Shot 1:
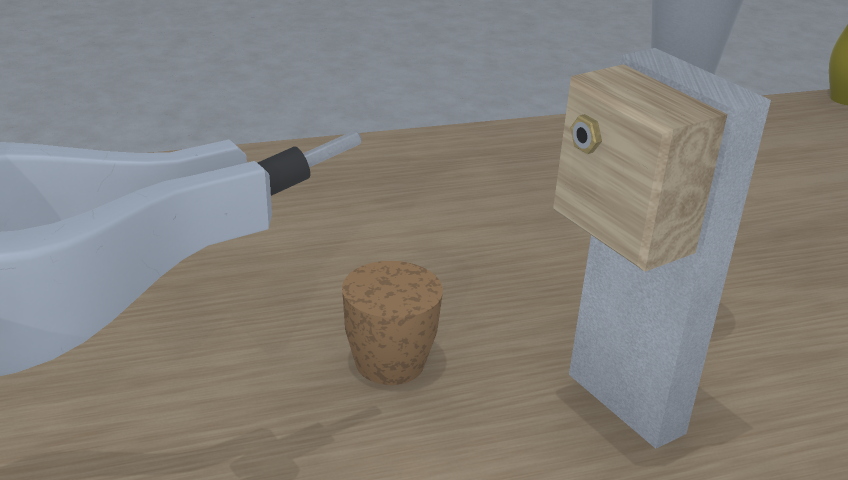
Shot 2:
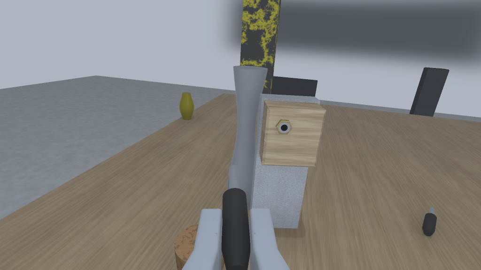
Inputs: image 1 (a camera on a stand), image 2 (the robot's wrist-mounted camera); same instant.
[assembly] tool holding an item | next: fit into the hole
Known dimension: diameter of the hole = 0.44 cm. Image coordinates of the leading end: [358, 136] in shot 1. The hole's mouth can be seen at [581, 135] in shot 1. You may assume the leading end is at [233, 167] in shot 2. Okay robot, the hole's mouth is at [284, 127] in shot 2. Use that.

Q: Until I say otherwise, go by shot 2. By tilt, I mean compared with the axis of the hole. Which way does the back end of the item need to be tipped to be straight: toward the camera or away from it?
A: The back end needs to be tipped toward the camera.

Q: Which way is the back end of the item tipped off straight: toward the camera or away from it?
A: The back end is tipped away from the camera.

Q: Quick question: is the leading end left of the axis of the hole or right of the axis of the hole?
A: left

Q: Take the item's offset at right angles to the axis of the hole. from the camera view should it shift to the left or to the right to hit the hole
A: to the right

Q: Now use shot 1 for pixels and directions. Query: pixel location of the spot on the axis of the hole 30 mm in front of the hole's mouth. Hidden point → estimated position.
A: [492, 159]

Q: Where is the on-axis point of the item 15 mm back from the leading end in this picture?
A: [310, 158]

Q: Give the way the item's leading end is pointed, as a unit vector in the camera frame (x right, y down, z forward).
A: [0.81, -0.42, 0.40]

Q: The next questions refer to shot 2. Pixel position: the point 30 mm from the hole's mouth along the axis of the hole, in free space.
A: [294, 146]

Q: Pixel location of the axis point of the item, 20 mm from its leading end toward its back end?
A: [234, 200]

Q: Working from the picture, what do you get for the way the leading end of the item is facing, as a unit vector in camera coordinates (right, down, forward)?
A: [-0.05, -0.52, 0.85]

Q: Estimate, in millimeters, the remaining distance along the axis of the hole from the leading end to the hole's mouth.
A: 51 mm

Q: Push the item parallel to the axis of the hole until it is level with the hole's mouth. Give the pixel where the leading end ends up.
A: [234, 129]

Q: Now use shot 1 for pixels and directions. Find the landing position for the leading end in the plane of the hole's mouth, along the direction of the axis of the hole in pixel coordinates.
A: [508, 101]
